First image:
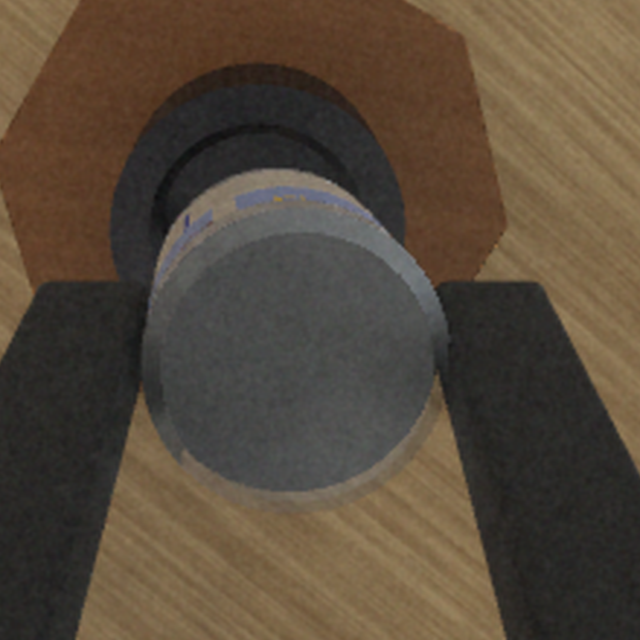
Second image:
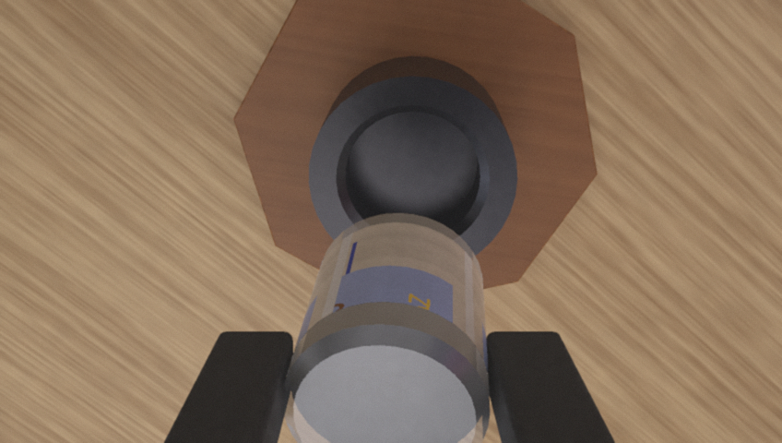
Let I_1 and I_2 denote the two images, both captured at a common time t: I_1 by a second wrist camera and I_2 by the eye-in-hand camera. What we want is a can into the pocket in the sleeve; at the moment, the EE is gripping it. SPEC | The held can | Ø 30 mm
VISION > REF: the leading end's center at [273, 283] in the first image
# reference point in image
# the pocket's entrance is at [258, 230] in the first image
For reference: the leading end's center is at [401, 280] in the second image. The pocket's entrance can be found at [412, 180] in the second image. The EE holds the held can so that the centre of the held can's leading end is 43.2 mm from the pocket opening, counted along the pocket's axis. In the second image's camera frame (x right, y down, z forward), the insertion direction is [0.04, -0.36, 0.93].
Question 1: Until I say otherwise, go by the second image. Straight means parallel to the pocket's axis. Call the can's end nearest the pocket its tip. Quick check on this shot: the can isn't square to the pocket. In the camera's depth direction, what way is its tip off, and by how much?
Toward the camera, 6°

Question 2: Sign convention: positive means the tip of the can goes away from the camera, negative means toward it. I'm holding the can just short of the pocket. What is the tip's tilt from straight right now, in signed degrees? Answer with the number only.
-6

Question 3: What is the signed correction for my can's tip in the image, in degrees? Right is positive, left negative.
-2°

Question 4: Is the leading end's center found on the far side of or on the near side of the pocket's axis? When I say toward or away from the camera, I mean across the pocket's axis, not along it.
Far side

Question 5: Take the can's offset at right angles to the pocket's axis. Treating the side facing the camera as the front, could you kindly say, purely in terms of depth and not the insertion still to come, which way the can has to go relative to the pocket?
Toward the front

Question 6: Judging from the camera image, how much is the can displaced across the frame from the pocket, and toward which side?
1 mm toward the left

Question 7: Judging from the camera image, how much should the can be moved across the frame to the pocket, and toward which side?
1 mm toward the right

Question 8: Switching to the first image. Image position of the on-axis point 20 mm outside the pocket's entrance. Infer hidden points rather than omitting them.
[259, 267]

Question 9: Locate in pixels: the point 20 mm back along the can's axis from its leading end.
[285, 322]

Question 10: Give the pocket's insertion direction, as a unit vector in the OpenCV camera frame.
[-0.04, -0.17, 0.98]

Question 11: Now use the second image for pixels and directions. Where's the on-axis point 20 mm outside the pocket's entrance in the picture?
[411, 210]

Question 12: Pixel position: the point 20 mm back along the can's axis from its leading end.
[393, 346]

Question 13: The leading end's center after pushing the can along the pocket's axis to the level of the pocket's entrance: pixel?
[405, 201]

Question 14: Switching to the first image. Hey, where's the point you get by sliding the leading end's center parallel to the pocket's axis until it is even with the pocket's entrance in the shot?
[267, 200]

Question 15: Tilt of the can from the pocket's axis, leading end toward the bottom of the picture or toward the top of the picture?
Down

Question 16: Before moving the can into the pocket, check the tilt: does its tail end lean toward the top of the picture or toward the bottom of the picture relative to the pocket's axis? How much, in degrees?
6° up
